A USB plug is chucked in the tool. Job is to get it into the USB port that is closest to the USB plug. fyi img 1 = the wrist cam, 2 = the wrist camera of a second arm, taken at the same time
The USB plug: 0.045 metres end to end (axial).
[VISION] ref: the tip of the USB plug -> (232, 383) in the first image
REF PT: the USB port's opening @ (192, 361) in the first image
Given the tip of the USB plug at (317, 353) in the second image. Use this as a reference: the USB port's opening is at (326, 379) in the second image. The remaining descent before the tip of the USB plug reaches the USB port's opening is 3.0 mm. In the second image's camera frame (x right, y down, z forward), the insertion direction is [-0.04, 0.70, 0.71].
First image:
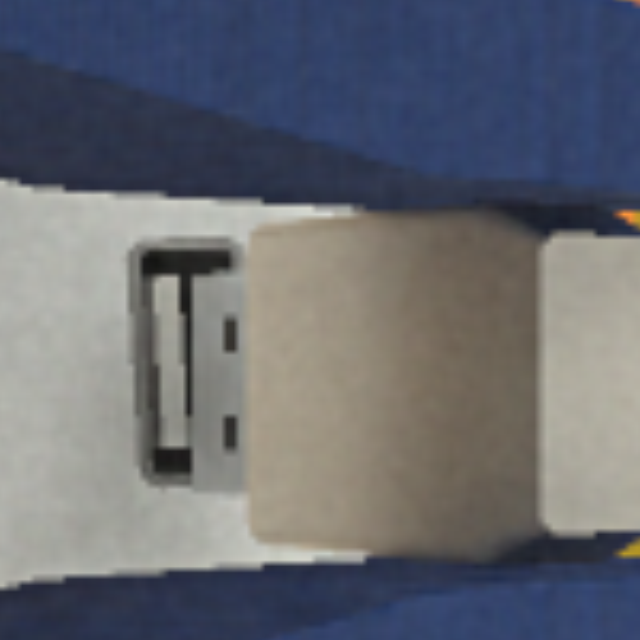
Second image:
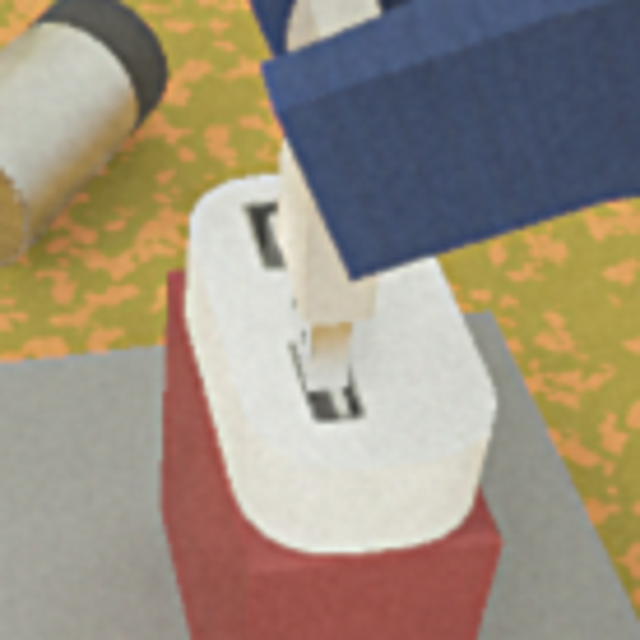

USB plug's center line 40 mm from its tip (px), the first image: (560, 383)
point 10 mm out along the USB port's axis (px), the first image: (256, 361)
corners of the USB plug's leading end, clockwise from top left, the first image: (190, 274), (274, 276), (274, 491), (190, 493)
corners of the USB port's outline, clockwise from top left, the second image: (292, 344), (333, 339), (361, 415), (318, 420)
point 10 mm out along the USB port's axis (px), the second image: (335, 314)
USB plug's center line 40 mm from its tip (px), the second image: (343, 54)
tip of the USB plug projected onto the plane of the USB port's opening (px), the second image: (314, 372)
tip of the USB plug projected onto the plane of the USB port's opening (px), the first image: (214, 383)

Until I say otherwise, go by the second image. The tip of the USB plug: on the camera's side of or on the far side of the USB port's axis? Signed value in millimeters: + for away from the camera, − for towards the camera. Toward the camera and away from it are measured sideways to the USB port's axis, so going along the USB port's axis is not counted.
0.9

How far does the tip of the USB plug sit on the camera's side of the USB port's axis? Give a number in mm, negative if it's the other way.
-0.9

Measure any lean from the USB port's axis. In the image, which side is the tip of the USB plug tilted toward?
Right
